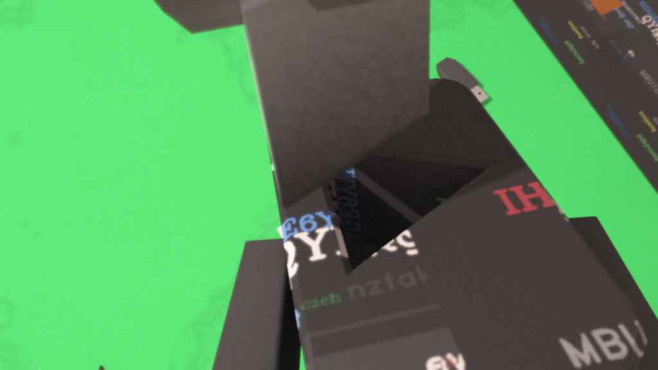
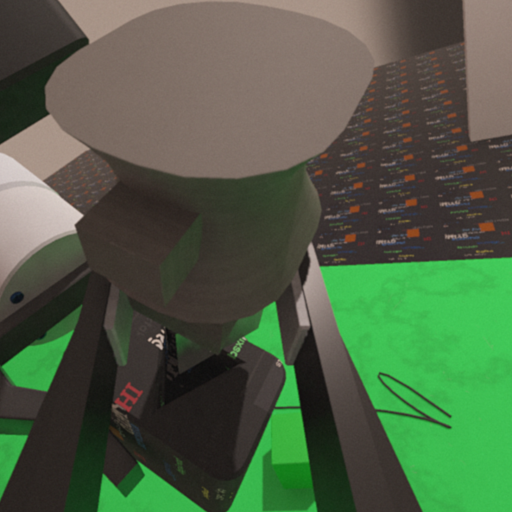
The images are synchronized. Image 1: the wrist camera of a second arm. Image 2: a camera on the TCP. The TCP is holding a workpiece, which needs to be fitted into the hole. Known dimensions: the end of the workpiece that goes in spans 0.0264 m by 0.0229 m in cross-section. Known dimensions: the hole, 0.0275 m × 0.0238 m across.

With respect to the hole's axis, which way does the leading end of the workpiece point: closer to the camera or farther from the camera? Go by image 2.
Farther
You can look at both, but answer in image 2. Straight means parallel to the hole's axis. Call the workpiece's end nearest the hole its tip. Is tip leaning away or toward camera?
away
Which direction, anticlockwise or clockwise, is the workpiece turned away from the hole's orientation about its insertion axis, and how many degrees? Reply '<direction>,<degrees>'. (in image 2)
anticlockwise,2
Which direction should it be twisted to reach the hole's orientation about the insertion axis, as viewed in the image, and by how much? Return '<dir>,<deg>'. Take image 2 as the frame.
clockwise,2
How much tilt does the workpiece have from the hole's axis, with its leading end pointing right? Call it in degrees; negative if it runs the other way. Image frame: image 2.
0
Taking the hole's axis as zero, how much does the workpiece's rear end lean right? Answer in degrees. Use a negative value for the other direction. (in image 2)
0
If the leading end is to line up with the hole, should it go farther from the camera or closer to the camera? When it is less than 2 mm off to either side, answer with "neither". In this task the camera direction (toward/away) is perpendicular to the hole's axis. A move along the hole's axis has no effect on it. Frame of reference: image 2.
Closer
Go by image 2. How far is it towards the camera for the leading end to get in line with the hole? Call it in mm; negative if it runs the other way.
5.5
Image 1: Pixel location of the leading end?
x=323, y=141
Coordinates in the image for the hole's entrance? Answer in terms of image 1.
x=384, y=185
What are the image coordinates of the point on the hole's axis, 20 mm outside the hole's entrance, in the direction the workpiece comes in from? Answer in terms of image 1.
x=375, y=63
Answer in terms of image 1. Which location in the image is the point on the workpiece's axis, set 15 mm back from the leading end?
x=310, y=39
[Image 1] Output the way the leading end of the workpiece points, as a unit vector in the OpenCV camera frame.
[0.10, 0.78, 0.62]
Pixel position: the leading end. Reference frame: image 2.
x=206, y=330
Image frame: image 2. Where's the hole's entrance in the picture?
x=187, y=361
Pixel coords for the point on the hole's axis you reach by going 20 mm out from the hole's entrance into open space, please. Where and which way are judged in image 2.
x=185, y=328
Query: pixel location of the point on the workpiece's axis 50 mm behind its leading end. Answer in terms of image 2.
x=211, y=212
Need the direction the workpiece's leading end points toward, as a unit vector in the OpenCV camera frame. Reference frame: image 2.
[-0.01, 0.65, 0.76]
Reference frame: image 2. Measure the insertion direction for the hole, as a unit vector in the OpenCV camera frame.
[0.00, 0.68, 0.74]
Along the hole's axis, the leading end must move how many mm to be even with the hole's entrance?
8.6 mm
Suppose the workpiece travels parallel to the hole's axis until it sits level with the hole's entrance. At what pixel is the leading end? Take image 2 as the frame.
x=205, y=344
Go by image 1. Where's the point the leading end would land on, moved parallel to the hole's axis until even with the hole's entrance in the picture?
x=331, y=188
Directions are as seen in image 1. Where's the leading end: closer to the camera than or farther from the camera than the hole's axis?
Farther
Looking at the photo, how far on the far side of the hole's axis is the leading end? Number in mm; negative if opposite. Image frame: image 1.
0.8
